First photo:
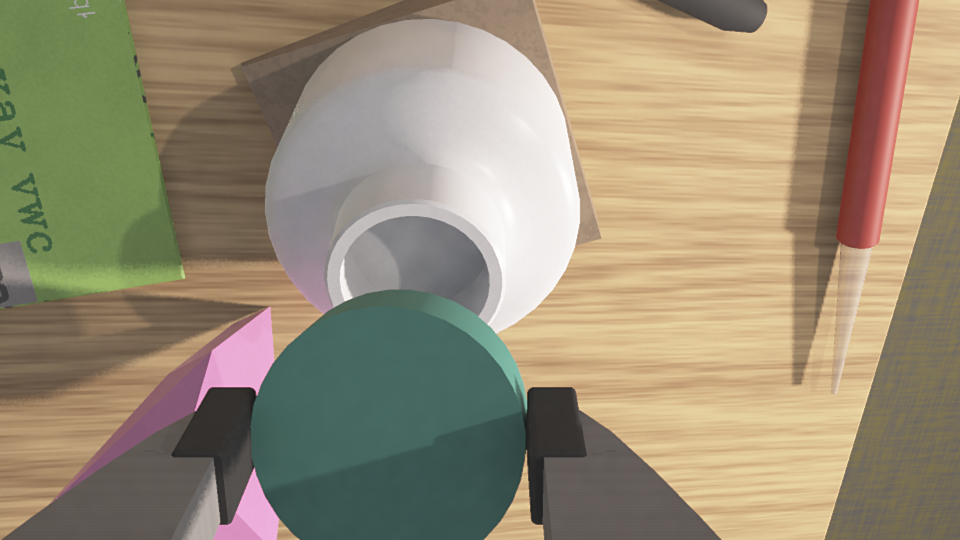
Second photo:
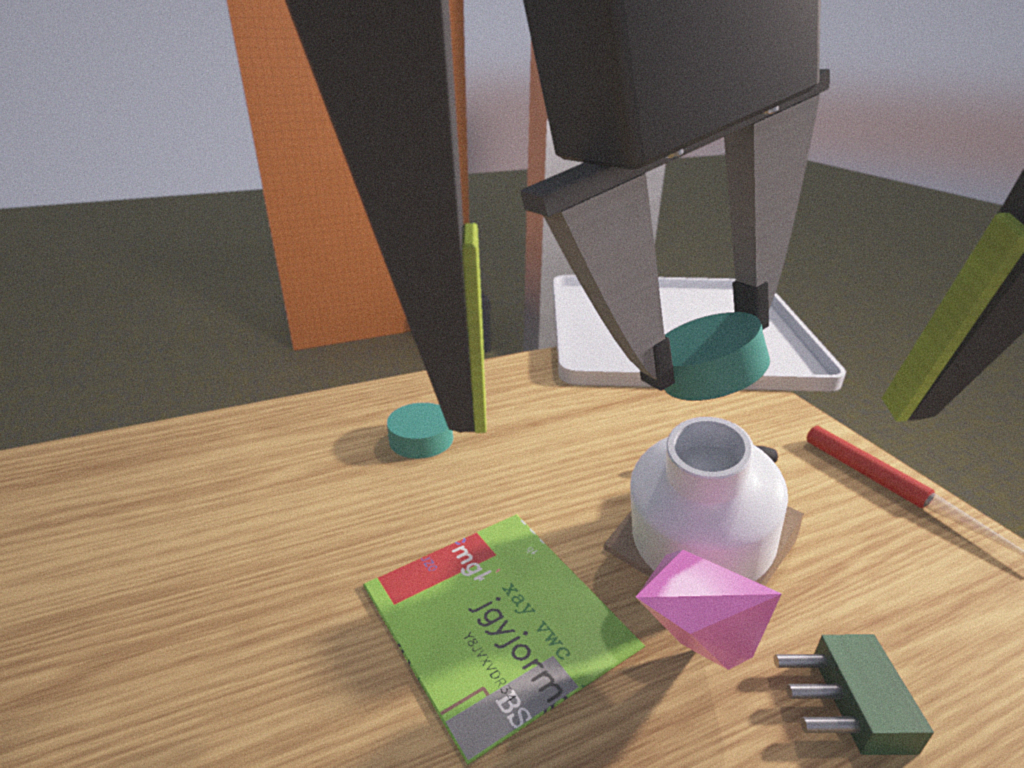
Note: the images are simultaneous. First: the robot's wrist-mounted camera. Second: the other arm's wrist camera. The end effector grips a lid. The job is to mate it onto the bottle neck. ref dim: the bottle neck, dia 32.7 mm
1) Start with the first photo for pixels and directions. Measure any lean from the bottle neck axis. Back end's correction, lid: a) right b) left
a
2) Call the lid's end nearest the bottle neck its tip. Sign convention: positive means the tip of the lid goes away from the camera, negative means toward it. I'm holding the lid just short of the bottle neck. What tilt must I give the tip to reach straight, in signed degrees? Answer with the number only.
-21
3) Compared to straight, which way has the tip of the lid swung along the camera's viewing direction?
Away from the camera
